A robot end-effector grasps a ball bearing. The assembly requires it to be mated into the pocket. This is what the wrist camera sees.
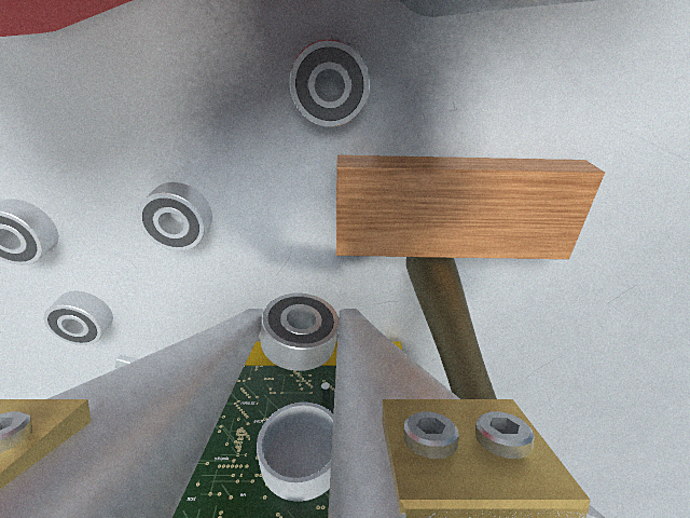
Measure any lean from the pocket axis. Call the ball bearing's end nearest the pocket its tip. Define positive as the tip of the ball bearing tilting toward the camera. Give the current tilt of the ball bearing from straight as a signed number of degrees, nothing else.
-4.0

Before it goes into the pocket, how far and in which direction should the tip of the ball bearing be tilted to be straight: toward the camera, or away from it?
4.0° toward the camera

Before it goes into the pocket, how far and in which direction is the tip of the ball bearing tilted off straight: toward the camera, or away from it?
4.0° away from the camera

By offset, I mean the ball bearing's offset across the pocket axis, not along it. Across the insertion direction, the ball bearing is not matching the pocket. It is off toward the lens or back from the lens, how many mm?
Back from the lens, 15 mm.

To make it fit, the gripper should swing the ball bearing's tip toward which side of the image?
Right

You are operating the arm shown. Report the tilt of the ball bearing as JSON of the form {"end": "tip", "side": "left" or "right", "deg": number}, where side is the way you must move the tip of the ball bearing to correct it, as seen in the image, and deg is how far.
{"end": "tip", "side": "right", "deg": 9.0}

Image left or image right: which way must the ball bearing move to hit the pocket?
Image left

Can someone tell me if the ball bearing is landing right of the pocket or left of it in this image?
It's landing right of it.

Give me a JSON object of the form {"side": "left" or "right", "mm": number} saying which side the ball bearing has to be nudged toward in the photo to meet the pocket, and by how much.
{"side": "left", "mm": 3}
